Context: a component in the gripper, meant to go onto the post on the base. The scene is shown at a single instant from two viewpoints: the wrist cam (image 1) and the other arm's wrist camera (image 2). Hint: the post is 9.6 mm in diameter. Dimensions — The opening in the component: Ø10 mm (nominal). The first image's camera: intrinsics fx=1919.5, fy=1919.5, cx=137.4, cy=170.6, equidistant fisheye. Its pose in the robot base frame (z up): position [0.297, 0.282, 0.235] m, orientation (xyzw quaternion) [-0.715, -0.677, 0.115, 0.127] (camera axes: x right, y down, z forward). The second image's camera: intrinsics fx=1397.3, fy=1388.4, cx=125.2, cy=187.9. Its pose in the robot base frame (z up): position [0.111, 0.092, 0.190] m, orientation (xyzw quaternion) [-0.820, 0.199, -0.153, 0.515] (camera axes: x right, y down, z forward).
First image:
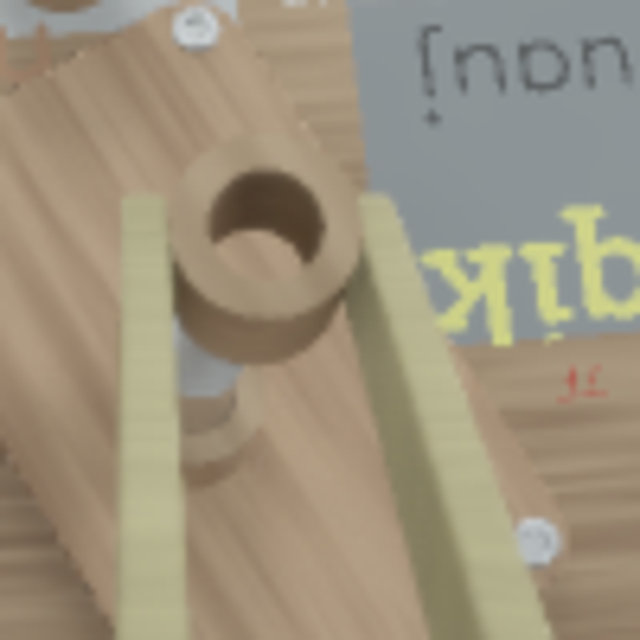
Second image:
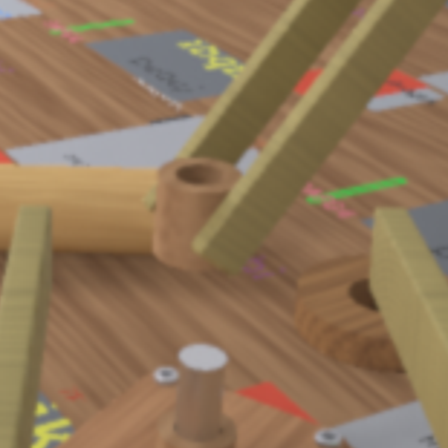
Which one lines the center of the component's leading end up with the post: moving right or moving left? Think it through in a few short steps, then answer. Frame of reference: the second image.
Bottom at [194, 252], post at [202, 357]
Gap along the axis ≈ 22.3 mm
Pushed straight on, it lands at [187, 348]
Its miss has a component of 16.0 px left
Scale that way ≈ 4.92 px/mm
Offset = 16.0 / 4.92 = 3.3 mm
=> Right
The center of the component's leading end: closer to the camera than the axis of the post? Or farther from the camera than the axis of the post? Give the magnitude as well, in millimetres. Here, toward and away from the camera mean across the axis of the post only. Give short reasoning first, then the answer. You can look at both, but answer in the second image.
The second image: bottom at [194, 252], post at [202, 357]
The first image: bottom at [253, 281], post at [199, 353]
Let g be the gap along the axis, d the offset away from the second image's camera, and s the offset to the right in the second image
s ≈ -3.3 mm
In the second image it looks 20.5 mm out along the axis: 0.85 g + 0.53 d = 20.5
In the first image it looks 3.9 mm across the axis (right is positive): 0.93 d - 0.37 s = 3.9
Solving: g = 22.3 mm, d = 2.9 mm
=> 2.9 mm farther
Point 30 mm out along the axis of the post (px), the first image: [213, 270]
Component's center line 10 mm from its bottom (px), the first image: [261, 249]
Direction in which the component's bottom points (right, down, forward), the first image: [-0.01, 0.34, 0.94]
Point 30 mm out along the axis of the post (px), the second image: [213, 225]
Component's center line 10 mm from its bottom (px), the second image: [198, 207]
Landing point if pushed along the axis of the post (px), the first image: [239, 341]
